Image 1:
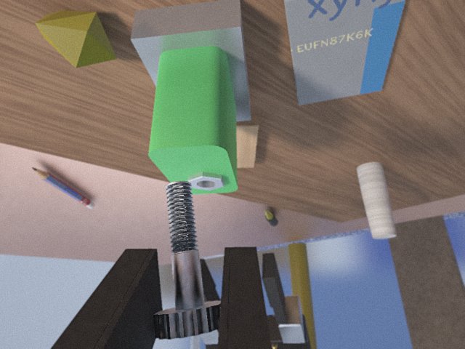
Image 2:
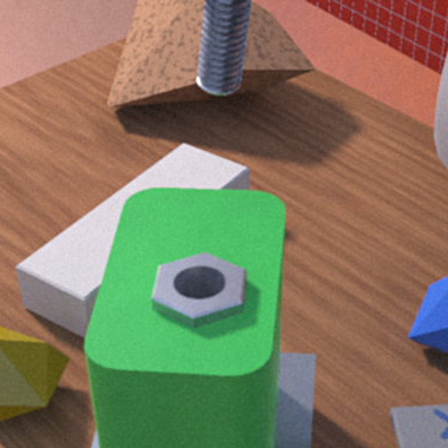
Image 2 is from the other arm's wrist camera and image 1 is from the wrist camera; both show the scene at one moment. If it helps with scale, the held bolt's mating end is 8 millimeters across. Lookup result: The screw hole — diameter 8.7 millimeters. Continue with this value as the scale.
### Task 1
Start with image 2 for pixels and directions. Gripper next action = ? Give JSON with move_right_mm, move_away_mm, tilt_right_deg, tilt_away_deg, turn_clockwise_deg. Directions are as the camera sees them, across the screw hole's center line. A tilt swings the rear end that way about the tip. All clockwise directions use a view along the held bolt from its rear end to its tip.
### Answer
{"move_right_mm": -4.0, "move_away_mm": -37.5, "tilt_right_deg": -6, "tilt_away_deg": 6, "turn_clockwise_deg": 0}
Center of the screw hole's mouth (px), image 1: (206, 184)
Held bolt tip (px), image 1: (178, 184)
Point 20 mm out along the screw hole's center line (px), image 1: (205, 229)
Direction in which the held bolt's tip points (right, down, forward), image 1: [-0.15, -0.94, 0.32]
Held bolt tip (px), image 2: (218, 82)
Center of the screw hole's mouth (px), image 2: (199, 282)
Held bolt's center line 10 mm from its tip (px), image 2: (224, 31)
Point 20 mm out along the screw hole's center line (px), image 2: (195, 176)
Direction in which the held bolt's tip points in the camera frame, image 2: [-0.06, 0.60, 0.80]
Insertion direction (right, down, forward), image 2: [0.05, 0.69, 0.73]
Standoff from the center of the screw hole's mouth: 14.7 mm
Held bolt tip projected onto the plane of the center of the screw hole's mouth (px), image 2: (219, 155)
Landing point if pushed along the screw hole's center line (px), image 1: (181, 142)
